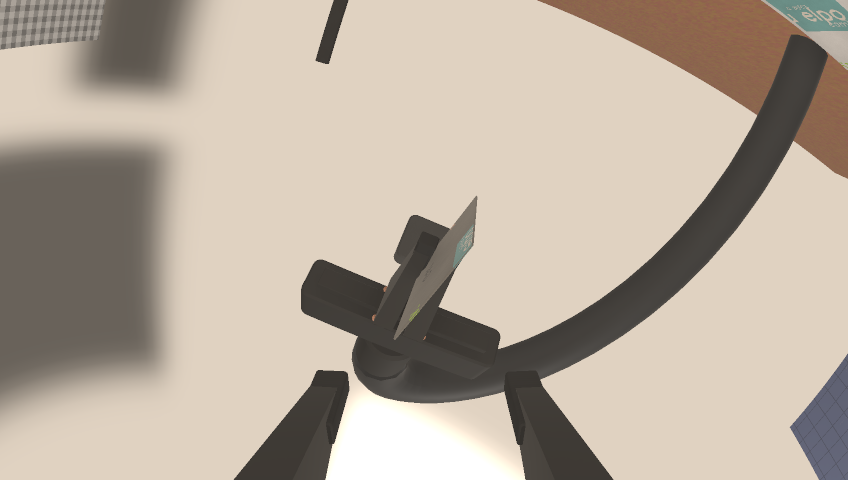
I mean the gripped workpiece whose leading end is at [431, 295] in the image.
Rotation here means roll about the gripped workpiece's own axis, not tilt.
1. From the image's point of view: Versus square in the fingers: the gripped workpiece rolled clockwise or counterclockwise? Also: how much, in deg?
13° clockwise
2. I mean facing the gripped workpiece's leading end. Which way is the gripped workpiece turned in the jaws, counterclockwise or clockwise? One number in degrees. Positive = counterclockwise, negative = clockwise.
-13
